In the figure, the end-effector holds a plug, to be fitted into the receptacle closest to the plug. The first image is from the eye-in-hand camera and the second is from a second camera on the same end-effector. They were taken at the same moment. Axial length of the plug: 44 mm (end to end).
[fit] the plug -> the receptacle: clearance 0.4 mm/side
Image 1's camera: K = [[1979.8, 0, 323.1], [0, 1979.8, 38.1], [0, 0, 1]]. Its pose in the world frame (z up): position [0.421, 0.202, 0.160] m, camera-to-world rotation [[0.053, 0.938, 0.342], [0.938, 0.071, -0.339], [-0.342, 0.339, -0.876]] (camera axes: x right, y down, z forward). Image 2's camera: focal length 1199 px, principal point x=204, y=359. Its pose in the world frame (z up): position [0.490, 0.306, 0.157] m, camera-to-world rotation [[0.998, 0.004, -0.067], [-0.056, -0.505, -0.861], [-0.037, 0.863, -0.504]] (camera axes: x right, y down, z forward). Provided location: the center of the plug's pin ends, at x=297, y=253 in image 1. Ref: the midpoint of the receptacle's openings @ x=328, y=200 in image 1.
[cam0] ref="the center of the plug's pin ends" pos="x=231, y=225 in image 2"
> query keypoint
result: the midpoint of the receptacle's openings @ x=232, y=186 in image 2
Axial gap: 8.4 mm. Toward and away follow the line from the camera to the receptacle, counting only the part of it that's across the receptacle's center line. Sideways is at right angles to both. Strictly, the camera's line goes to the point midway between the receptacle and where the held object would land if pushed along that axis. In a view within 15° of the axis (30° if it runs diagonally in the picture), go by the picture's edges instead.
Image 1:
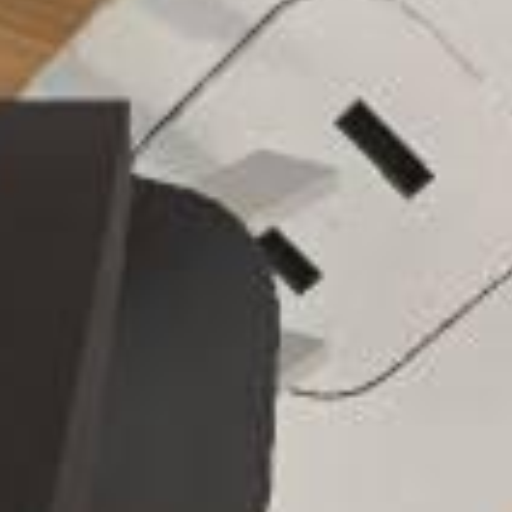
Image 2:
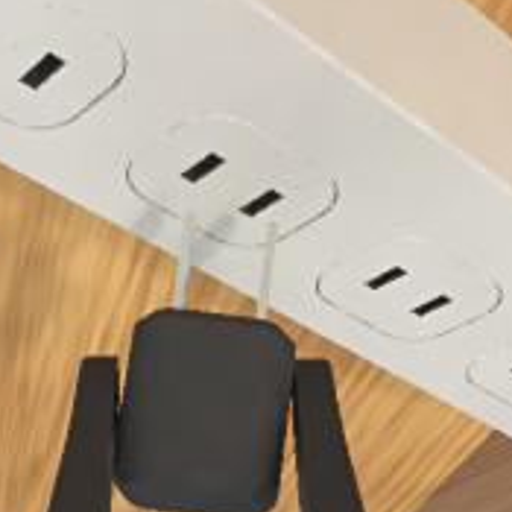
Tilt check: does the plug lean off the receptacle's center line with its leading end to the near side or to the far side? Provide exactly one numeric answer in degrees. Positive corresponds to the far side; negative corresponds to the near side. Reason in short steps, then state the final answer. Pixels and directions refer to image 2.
If it were straight, the plug would be seen about 53° from end-on
It's seen about 64° from end-on
Its back end leans 64 - 53 = 11° to the far side, so its leading end points to the near side
=> -11
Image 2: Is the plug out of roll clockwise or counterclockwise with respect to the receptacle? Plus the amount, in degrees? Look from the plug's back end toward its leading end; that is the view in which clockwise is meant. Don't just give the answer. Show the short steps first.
Across its leading end, its midline runs from x=186, y=220 to x=277, y=231
Matched to the receptacle, that would run from x=197, y=207 to x=264, y=243
So it's rolled about 41° counterclockwise
=> 41 deg counterclockwise
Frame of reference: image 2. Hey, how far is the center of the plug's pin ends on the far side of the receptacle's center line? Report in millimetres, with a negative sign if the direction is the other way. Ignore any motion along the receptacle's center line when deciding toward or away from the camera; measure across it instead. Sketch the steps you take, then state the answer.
Image 2: leading end at x=231, y=225, receptacle at x=232, y=186
Image 1: leading end at x=297, y=253, receptacle at x=328, y=200
Let g be the gap along the axis, d the offset away from image 2's camera, and s the offset to the right in image 2
s ≈ 0.1 mm
In image 2 it looks 6.1 mm out along the axis: 0.78 g + 0.62 d = 6.1
In image 1 it looks 0.7 mm across the axis (right is positive): -0.82 d + 0.57 s = 0.7
Solving: g = 8.4 mm, d = -0.8 mm
=> -0.8
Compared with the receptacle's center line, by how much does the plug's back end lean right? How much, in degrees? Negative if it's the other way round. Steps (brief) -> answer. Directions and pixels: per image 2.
Leading end at x=231, y=225
30 mm back along its center line: x=205, y=408
If it were straight, that would be at x=226, y=395
The difference has a component of 20.4 px left
At about 6.9 px/mm, that's 20.4 / 6.9 = 3.0 mm
Its back end leans asin(3.0 / 30) = 6° that way, so its leading end points right
=> -6
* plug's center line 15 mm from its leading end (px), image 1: x=175, y=327
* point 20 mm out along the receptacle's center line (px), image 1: x=221, y=328
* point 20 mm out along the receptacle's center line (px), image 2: x=229, y=290
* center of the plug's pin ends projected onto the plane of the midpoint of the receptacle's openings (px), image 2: x=233, y=183
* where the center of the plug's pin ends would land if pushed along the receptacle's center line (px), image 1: x=338, y=203
